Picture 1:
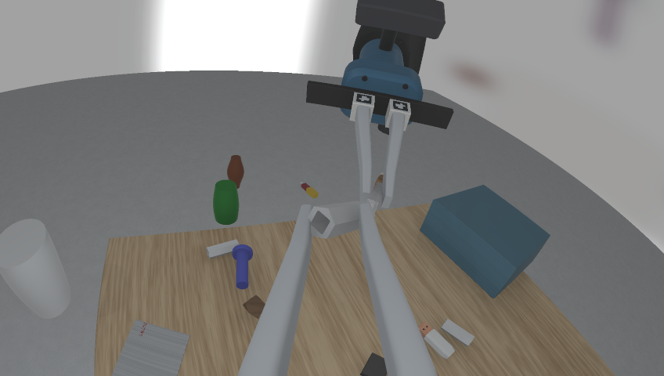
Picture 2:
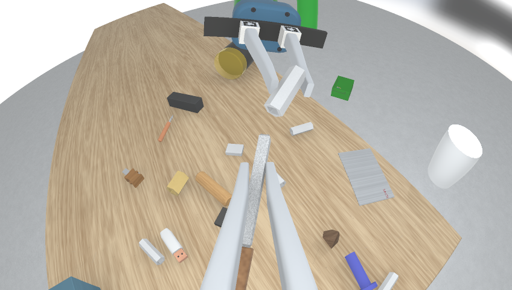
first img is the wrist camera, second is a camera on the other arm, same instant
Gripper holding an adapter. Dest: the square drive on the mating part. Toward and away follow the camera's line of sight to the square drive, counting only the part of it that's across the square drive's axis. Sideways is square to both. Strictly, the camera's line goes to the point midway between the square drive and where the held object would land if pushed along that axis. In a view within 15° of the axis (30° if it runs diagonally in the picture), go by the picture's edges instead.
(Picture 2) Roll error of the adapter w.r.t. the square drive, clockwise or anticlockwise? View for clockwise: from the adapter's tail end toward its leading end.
clockwise

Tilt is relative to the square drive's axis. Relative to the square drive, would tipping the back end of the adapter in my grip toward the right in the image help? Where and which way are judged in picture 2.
No
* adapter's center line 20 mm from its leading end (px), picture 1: (340, 218)
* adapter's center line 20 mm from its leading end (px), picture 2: (288, 87)

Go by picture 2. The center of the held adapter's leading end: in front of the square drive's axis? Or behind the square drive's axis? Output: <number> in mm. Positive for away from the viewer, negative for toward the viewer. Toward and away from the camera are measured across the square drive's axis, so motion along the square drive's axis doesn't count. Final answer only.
-0.4

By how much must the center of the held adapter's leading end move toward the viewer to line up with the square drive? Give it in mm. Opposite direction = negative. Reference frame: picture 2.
-0.4
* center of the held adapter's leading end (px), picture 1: (363, 213)
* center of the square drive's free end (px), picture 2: (265, 135)
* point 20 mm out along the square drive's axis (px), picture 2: (270, 106)

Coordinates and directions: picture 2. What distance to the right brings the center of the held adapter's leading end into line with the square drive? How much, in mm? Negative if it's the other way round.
-1.9

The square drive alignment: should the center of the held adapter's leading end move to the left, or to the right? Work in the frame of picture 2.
left
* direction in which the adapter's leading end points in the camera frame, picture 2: [-0.52, 0.81, -0.27]
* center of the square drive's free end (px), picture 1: (370, 206)
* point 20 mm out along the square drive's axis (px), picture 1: (365, 216)
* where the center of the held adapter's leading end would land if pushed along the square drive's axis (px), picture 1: (367, 205)
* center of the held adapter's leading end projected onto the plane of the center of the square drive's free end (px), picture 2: (268, 135)
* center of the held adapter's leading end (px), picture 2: (273, 110)
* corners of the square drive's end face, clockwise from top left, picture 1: (367, 200), (377, 203), (373, 212), (364, 209)

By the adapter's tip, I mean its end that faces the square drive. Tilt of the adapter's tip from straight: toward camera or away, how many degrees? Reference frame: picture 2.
Away, 5°

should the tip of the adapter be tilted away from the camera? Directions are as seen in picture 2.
no

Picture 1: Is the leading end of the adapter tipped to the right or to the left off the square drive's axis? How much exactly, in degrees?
21° right

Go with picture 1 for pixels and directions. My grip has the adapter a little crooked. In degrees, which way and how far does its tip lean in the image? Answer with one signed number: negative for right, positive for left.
-21°
